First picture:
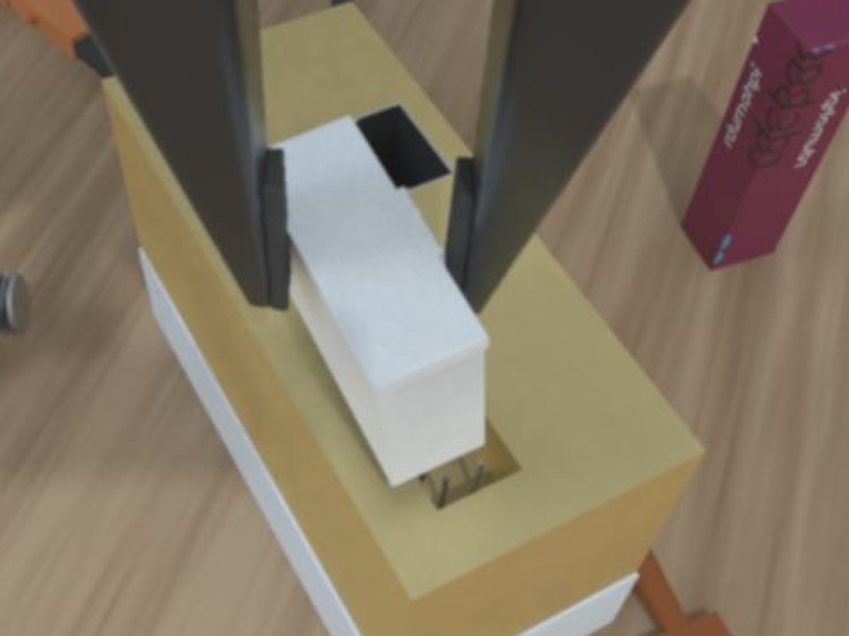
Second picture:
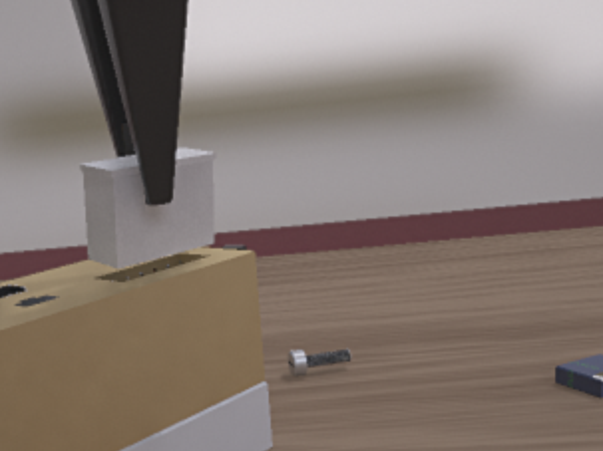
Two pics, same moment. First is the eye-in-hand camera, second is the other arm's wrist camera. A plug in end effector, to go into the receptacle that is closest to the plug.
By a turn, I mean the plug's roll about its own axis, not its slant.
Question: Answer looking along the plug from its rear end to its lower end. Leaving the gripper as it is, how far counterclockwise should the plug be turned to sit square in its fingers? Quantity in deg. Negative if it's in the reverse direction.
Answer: -26.4
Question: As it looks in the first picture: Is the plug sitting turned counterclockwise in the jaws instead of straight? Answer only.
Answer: Yes
